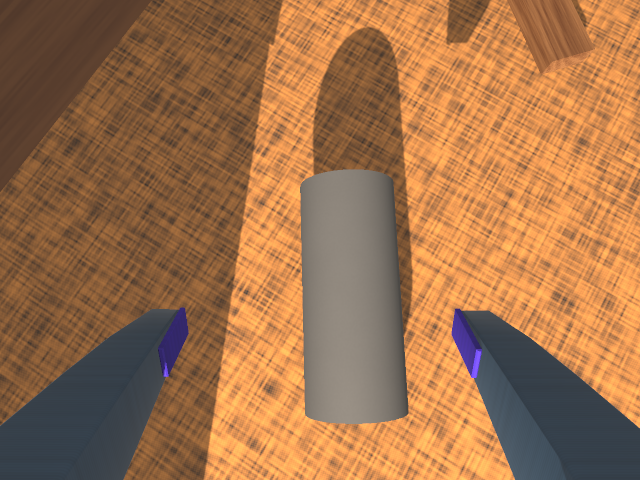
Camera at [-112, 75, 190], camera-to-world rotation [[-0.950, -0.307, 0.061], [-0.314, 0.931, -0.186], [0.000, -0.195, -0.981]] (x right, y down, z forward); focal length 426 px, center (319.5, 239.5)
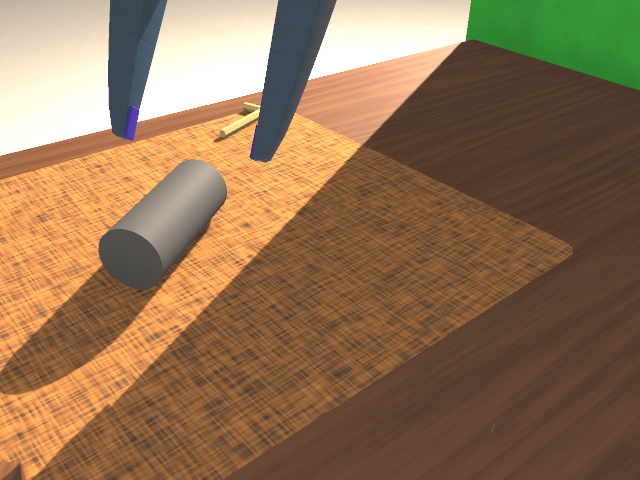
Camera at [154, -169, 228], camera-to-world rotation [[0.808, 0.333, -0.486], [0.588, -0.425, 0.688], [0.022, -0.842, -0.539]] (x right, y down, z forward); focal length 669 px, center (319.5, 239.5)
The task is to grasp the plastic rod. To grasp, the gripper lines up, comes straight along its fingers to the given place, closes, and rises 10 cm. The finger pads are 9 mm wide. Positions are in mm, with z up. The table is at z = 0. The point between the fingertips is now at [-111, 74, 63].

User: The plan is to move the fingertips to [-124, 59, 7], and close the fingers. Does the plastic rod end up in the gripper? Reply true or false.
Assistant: true
